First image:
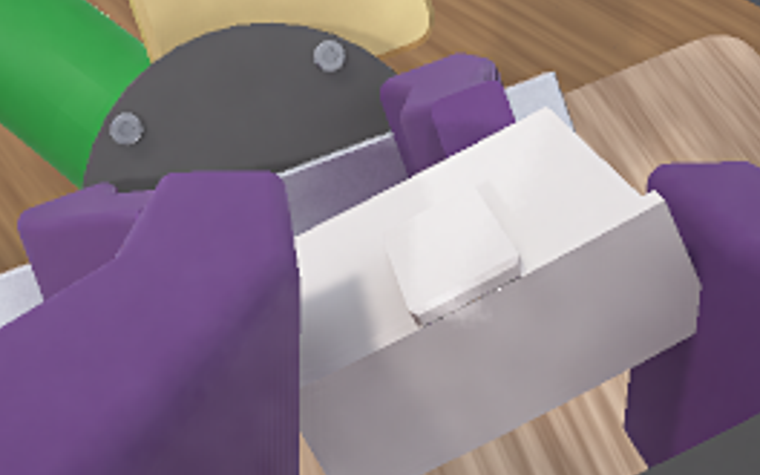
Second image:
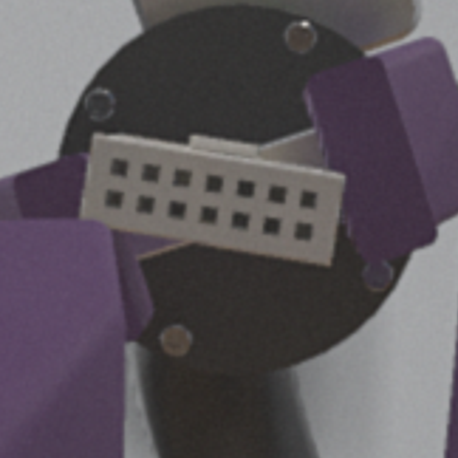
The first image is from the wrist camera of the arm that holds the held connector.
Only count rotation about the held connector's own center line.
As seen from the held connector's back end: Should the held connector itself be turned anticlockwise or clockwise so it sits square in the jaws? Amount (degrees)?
28° clockwise
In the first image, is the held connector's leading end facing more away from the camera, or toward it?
away
